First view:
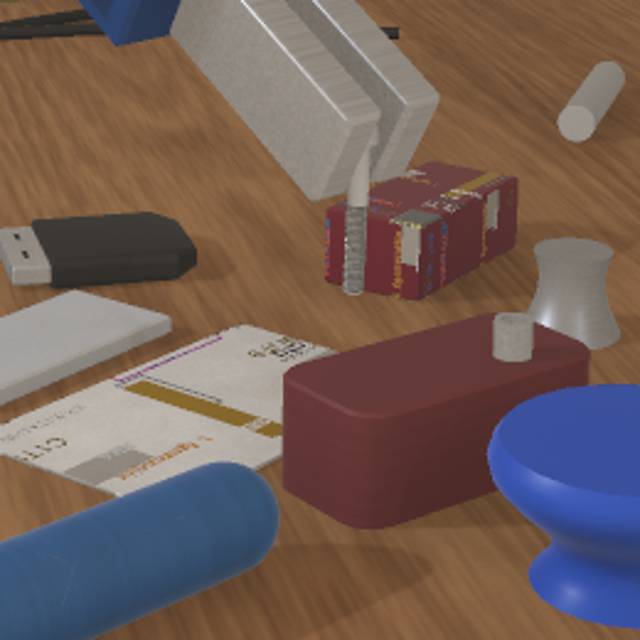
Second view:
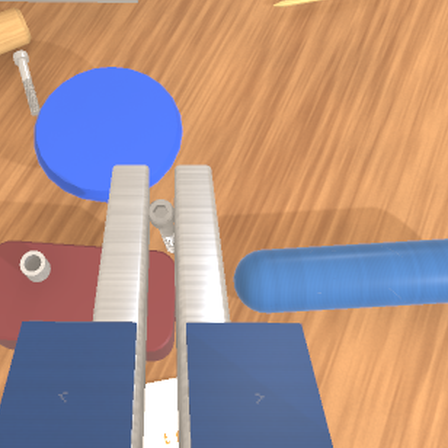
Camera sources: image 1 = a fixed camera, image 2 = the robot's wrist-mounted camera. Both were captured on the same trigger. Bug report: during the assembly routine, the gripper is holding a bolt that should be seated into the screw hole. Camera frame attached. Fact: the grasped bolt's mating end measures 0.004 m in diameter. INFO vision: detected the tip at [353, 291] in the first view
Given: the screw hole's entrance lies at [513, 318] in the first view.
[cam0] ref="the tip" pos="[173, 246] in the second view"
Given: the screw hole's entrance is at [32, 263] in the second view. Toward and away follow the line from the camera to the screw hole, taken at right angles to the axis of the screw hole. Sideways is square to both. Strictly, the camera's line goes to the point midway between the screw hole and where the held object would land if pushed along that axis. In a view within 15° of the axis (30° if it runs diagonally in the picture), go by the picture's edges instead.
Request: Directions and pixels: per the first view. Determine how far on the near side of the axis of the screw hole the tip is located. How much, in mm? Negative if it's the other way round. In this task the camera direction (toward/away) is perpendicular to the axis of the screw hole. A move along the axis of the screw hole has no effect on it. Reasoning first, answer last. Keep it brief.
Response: The first view: tip at [353, 291], screw hole at [513, 318]
The second view: tip at [173, 246], screw hole at [32, 263]
Let g be the gap along the axis, d the offset away from the first view's camera, and s the offset to the right in the first view
s ≈ -30.8 mm
In the first view it looks 3.7 mm out along the axis: 0.94 g + 0.35 d + 0.01 s = 3.7
In the second view it looks 31.7 mm across the axis (right is positive): -1.0 d - 0.03 s = 31.7
Solving: g = 15.7 mm, d = -30.8 mm
Final answer: 30.8

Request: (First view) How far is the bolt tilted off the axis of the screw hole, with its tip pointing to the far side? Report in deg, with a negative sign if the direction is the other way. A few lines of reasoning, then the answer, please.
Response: If it were straight, the bolt would be seen about 70° from end-on
It's seen about 75° from end-on
Its rear end leans 75 - 70 = 5° to the far side, so its tip points to the near side
Final answer: -5
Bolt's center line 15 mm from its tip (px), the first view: [356, 211]
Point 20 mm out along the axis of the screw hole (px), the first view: [518, 223]
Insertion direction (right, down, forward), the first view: [-0.04, 0.96, 0.26]
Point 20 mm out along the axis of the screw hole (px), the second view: [15, 243]
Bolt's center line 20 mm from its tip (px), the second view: [165, 225]
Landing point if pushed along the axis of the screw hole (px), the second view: [174, 262]
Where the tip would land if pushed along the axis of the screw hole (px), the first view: [351, 371]

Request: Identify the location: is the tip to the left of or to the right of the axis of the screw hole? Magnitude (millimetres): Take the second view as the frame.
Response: 38.9 mm right
